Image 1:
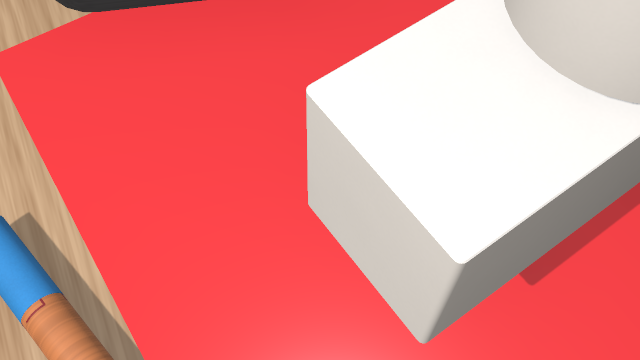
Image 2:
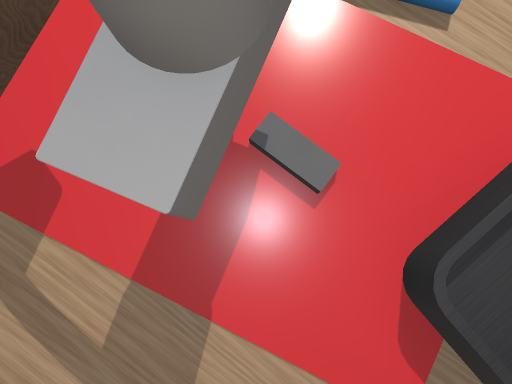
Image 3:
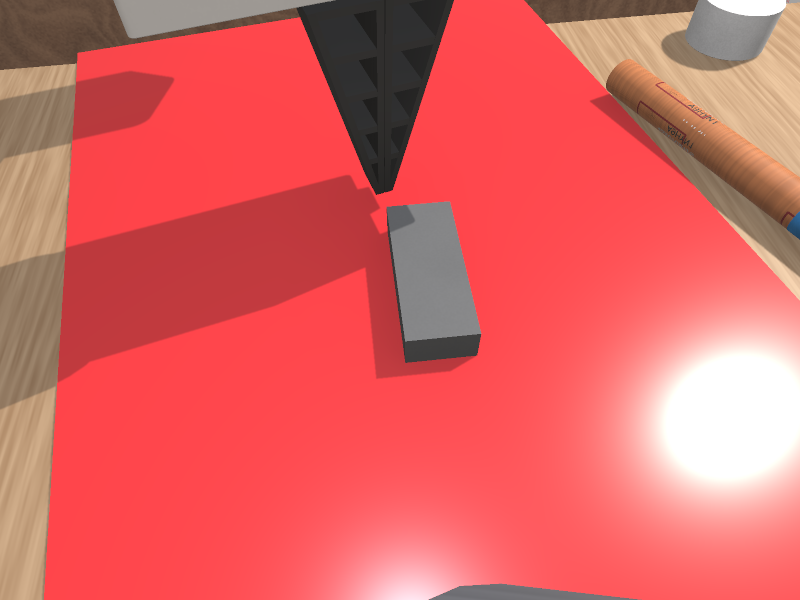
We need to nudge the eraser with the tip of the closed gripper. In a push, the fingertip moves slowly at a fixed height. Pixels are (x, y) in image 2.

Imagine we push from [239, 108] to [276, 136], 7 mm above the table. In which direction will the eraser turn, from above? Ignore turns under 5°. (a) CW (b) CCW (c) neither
c
